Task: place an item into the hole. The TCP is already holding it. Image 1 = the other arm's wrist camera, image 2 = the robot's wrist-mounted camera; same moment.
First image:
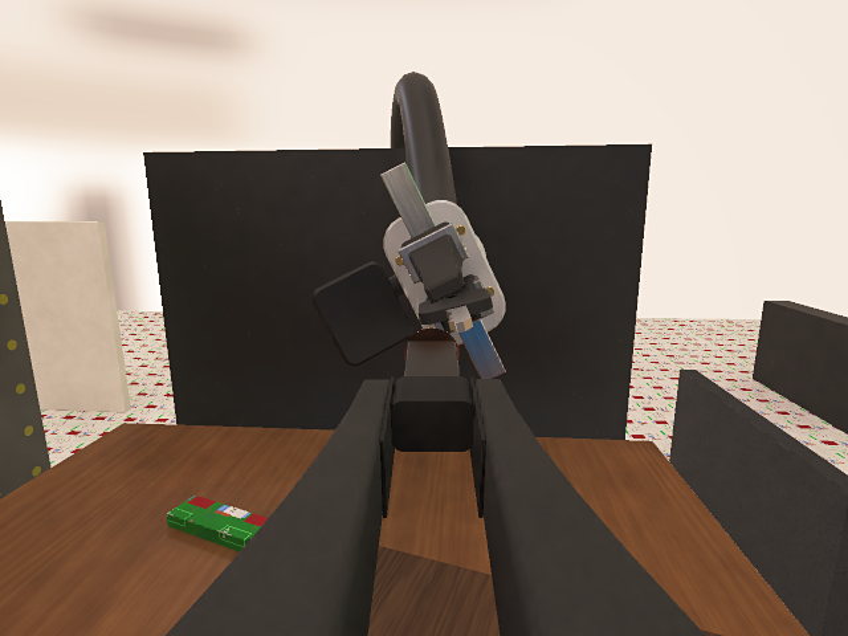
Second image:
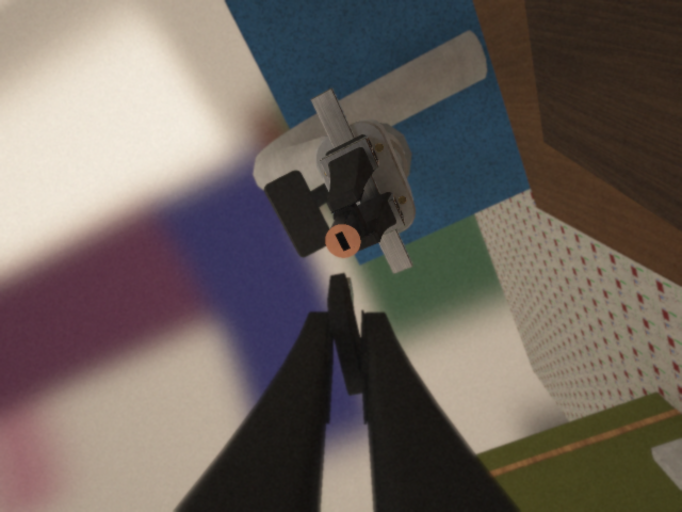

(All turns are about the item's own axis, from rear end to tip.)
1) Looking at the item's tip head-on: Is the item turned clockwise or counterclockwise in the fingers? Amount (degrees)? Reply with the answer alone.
Clockwise, 12.5 deg
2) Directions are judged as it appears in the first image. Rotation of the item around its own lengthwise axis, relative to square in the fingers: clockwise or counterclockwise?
Clockwise
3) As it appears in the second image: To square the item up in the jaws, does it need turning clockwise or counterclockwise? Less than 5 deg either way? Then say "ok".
Clockwise
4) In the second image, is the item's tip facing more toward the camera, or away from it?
Away
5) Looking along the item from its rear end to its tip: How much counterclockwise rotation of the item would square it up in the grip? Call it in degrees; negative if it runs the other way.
-12.5
